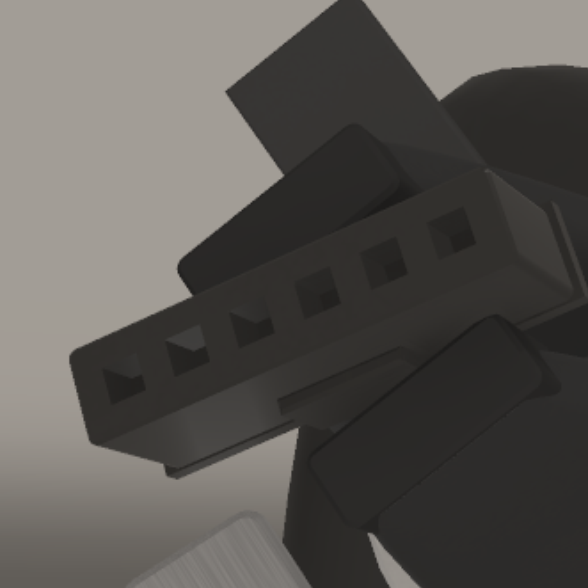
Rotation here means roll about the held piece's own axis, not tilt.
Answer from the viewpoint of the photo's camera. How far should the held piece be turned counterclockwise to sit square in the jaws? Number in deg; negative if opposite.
16
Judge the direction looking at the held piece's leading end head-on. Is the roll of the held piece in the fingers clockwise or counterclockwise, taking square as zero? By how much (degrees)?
Clockwise, 16 degrees
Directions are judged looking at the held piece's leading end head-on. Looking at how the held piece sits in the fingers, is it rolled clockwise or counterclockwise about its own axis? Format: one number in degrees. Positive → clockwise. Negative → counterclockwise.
16
